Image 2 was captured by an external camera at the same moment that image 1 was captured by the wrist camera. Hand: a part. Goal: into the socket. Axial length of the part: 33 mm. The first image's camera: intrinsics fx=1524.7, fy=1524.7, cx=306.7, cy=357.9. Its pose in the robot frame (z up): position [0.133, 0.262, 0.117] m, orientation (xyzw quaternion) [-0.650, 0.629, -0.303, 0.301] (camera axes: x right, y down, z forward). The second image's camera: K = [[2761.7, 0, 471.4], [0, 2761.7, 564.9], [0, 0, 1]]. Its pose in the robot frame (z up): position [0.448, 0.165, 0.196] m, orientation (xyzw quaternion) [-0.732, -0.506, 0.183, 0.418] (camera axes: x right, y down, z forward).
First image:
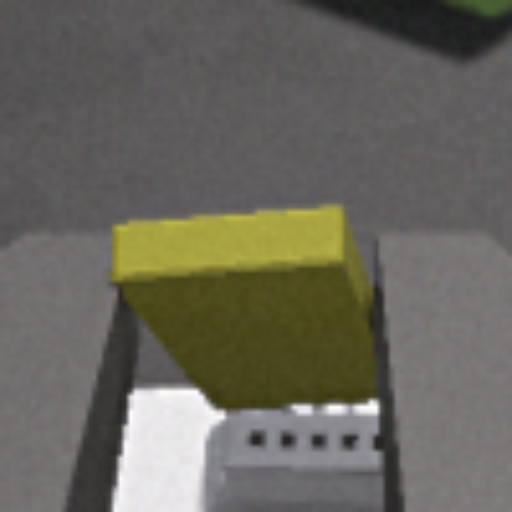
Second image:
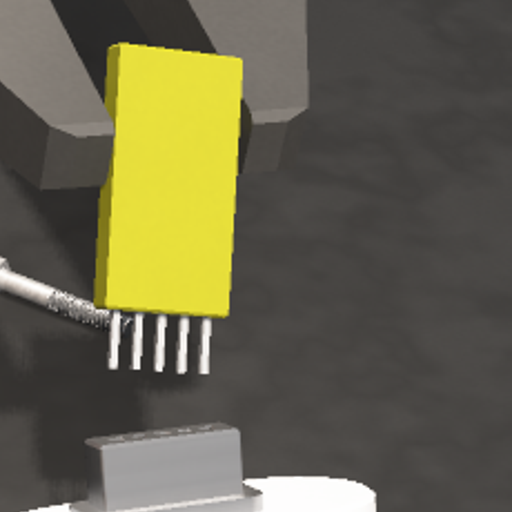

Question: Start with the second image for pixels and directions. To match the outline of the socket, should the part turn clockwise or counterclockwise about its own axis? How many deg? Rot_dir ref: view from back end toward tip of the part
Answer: 2° clockwise
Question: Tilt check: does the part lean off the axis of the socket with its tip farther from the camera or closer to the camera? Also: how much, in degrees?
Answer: 9° closer
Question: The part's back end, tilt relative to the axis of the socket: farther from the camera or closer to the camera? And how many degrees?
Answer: 9° farther
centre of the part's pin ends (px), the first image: (319, 408)
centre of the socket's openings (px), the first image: (318, 440)
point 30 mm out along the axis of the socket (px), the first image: (323, 265)
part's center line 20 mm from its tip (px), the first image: (269, 320)
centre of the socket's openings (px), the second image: (162, 433)
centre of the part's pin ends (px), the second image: (157, 371)
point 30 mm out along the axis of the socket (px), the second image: (142, 146)
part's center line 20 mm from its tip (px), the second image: (168, 179)
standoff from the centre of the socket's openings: 6.6 mm
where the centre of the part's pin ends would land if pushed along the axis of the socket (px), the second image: (162, 433)
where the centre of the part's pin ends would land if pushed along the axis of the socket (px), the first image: (318, 440)
